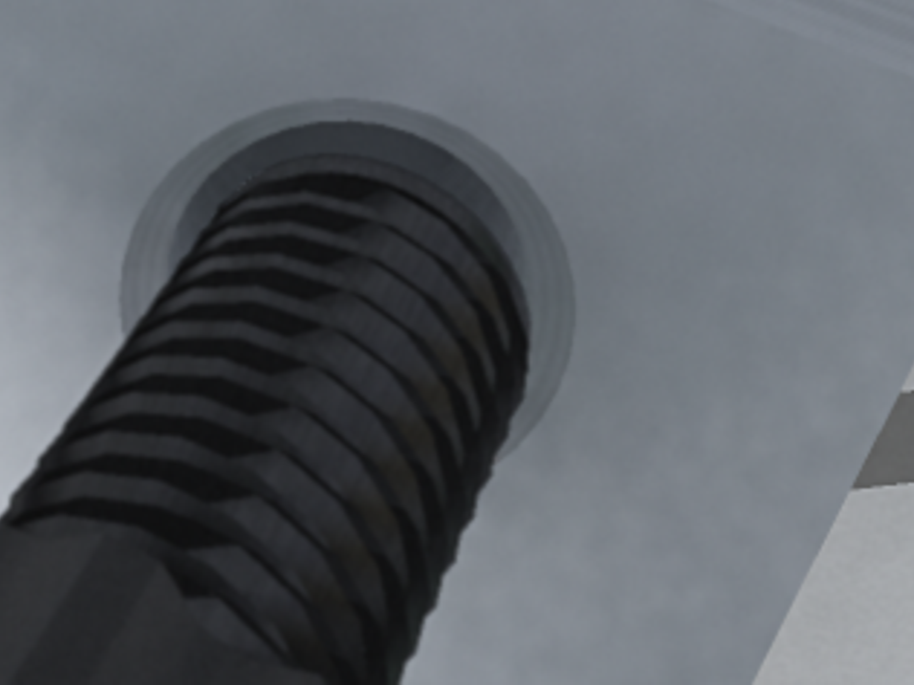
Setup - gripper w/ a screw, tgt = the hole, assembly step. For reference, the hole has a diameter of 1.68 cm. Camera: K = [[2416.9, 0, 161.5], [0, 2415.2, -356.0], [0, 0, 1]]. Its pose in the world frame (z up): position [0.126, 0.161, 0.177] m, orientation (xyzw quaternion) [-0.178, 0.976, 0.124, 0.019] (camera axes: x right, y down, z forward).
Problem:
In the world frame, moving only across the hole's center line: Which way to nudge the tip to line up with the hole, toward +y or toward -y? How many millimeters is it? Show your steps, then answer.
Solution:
Move to the right ≈ -0.9 mm, along [-0.94, -0.35, 0.00]
Move further from the camera ≈ 1.6 mm, along [-0.35, 0.94, 0.00]
y: -0.9 × -0.35 + 1.6 × 0.94 = 1.8 mm
Answer: 1.8 mm +y
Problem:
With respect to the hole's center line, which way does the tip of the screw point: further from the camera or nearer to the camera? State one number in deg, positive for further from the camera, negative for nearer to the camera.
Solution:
-4
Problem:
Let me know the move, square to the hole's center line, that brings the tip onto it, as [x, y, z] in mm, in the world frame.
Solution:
[0.3, 1.8, 0.0]
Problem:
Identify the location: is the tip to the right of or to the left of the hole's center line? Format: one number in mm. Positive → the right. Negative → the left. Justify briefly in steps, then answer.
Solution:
Tip at x=366, y=303, hole at x=345, y=309
Gap along the axis ≈ 2.4 mm
Pushed straight in, it lands at x=366, y=277
Its miss has a component of 20.0 px to the right
Scale that way ≈ 21.98 px/mm
Offset = 20.0 / 21.98 = 0.9 mm
Answer: 0.9
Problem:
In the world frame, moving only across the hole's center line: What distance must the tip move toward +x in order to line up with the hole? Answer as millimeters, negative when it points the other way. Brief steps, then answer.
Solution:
Move to the right ≈ -0.9 mm, along [-0.94, -0.35, 0.00]
Move further from the camera ≈ 1.6 mm, along [-0.35, 0.94, 0.00]
x: -0.9 × -0.94 + 1.6 × -0.35 = 0.3 mm
Answer: 0.3
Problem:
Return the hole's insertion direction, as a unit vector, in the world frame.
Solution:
[0.00, 0.00, -1.00]
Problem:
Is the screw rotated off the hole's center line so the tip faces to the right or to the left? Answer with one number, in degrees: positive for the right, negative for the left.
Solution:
17
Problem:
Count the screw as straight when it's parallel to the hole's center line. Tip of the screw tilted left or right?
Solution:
Right
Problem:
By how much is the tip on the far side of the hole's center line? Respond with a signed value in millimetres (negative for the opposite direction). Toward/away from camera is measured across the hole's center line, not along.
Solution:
-1.6
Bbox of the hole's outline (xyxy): [163, 139, 530, 472]
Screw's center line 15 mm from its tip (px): x=251, y=507
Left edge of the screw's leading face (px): x=214, y=272
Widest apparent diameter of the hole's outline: 368 px
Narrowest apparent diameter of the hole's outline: 329 px
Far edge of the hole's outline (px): x=344, y=472
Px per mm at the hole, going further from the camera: 19.8
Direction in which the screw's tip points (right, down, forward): [0.37, -0.29, 0.88]
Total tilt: 18°
